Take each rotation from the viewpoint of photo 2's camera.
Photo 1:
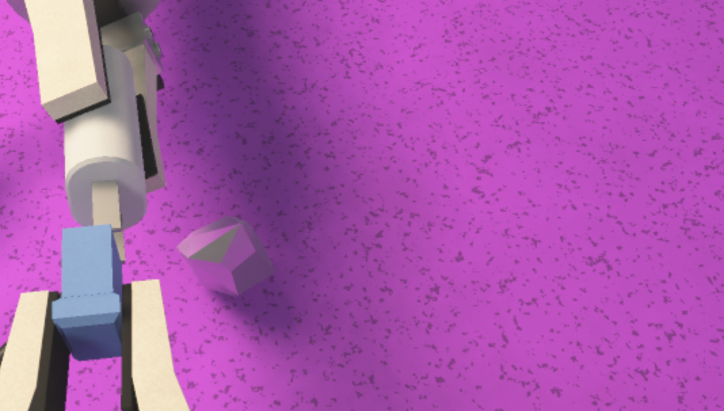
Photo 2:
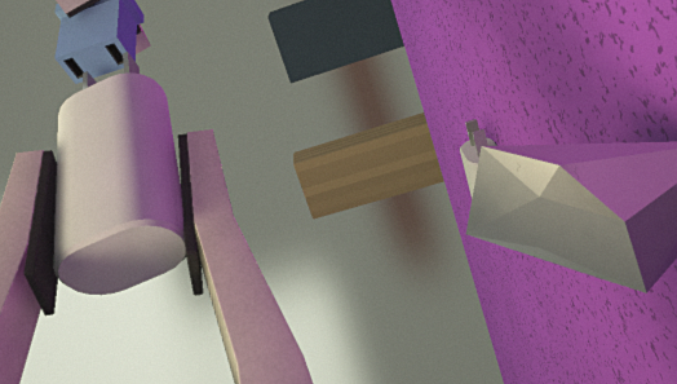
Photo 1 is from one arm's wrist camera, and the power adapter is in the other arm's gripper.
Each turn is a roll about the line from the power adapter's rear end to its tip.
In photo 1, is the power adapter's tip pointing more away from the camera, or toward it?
Toward

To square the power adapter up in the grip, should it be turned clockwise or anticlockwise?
Clockwise

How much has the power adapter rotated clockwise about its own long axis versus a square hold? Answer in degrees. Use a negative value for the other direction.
-21
